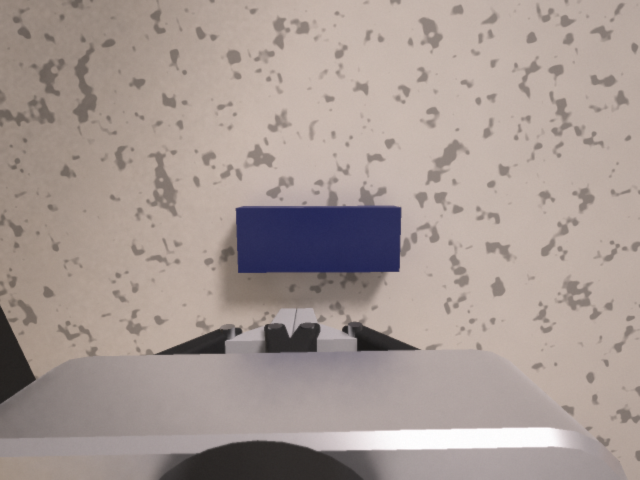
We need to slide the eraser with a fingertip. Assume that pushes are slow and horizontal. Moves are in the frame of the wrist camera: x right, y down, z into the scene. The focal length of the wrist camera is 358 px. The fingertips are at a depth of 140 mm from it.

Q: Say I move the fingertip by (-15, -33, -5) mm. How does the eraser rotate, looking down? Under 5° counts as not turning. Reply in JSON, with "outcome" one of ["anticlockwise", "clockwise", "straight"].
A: {"outcome": "clockwise"}
